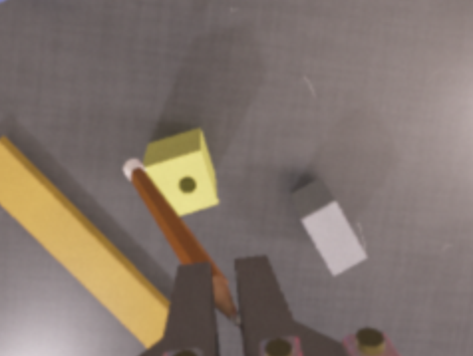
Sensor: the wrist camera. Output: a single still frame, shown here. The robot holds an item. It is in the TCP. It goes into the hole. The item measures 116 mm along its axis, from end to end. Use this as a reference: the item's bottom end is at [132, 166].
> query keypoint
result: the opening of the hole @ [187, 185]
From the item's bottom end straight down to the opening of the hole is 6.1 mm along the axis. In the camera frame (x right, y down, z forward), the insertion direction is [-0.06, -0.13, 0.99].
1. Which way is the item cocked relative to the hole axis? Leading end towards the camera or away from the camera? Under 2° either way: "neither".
Away
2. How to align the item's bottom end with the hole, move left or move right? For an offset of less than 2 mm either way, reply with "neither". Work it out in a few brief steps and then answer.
Leading end at [132, 166], hole at [187, 185]
Gap along the axis ≈ 6.1 mm
Pushed straight in, it lands at [134, 161]
Its miss has a component of 56.4 px left
Scale that way ≈ 2.27 px/mm
Offset = 56.4 / 2.27 = 24.8 mm
Answer: Right
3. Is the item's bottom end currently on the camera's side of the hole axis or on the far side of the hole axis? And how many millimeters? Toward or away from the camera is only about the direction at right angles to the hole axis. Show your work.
Leading end at [132, 166], hole at [187, 185]
Gap along the axis ≈ 6.1 mm
Pushed straight in, it lands at [134, 161]
Its miss has a component of 14.6 px towards the camera
Scale that way ≈ 2.18 px/mm
Offset = 14.6 / 2.18 = 6.7 mm
Answer: Camera's side, 6.7 mm
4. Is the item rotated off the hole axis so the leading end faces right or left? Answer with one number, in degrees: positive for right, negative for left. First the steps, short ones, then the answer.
Leading end at [132, 166]
50 mm back along its center line: [162, 211]
If it were straight, that would be at [113, 222]
The difference has a component of 46.1 px right
At about 3.04 px/mm, that's 46.1 / 3.04 = 15.2 mm
Its tail end leans asin(15.2 / 50) = 18° that way, so its leading end points left
Answer: -18
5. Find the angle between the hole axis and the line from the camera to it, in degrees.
23°
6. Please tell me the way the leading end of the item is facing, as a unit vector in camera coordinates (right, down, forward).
[-0.37, -0.08, 0.92]
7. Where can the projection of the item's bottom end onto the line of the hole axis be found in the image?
[187, 190]
